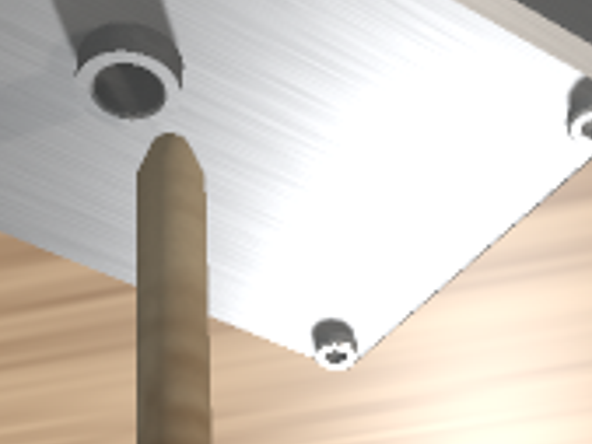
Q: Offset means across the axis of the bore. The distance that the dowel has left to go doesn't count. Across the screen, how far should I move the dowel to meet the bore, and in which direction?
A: 4.4 mm to the left

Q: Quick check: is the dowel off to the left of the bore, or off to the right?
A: It's off to the right.

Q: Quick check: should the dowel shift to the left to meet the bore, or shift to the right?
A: It should shift to the left.

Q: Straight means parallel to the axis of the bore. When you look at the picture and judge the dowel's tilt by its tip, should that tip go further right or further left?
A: The tip should go further right.

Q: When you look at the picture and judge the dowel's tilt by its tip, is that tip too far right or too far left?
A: The tip is too far left.

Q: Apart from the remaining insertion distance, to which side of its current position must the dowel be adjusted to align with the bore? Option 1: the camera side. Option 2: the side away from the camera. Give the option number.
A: 2
